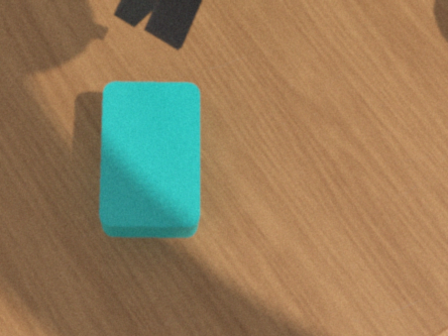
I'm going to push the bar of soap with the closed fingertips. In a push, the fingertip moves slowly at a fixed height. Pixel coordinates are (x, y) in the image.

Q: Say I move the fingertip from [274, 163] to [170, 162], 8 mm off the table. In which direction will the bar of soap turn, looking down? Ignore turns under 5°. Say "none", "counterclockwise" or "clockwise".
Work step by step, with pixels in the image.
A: In the image, it goes mostly left.
The center of mass is at [150, 160].
The push's line passes through the center of mass.
Pushing left, through the center of mass, slides it with almost no turn.
Answer: none
